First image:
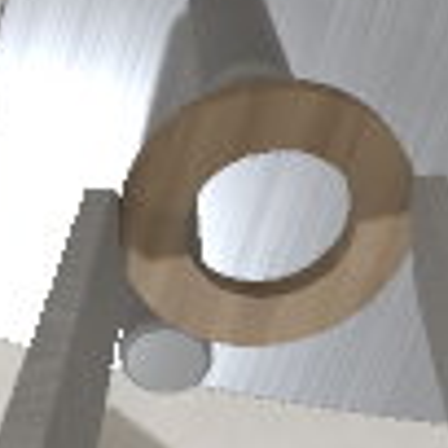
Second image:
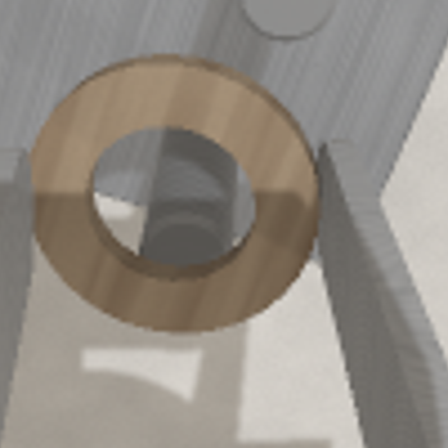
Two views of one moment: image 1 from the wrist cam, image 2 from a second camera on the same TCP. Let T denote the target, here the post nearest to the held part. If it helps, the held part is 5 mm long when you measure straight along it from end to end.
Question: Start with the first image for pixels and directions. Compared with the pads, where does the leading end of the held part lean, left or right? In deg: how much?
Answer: Can't tell exactly from this view: probably between 17° left and 14° right. I'd look again from closer, or from another side.

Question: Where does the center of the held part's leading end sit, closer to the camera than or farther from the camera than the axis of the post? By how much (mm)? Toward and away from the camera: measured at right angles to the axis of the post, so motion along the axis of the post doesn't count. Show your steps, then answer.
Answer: The first image: leading end at (266, 210), post at (252, 112)
The second image: leading end at (175, 192), post at (185, 258)
Let g be the gap along the axis, d the offset away from the first image's camera, and s the offset to the right in the first image
s ≈ -1.4 mm
In the first image it looks 14.1 mm out along the axis: 0.38 g + 0.93 d + 0.01 s = 14.1
In the second image it looks -9.1 mm out along the axis: 0.52 g - 0.82 d + 0.25 s = -9.1
Solving: g = 4.3 mm, d = 13.4 mm
Answer: 13.4 mm farther

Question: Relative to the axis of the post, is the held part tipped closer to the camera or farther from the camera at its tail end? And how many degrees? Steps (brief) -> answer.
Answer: If it were straight, the held part would be seen about 27° from end-on
It's seen about 31° from end-on
Its tail end leans 31 - 27 = 4° farther from the camera, so its leading end points closer to the camera
Answer: 4° farther

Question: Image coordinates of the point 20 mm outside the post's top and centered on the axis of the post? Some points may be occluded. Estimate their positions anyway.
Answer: (267, 171)

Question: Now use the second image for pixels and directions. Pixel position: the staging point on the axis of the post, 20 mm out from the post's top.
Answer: (175, 333)

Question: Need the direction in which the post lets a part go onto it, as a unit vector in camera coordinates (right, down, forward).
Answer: [0.07, -0.31, 0.95]

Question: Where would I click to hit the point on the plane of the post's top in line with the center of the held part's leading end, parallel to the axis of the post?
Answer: (177, 178)

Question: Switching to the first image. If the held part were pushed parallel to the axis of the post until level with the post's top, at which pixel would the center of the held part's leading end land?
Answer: (263, 197)

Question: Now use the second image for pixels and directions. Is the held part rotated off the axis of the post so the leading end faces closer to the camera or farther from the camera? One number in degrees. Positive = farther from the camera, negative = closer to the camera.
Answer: 2
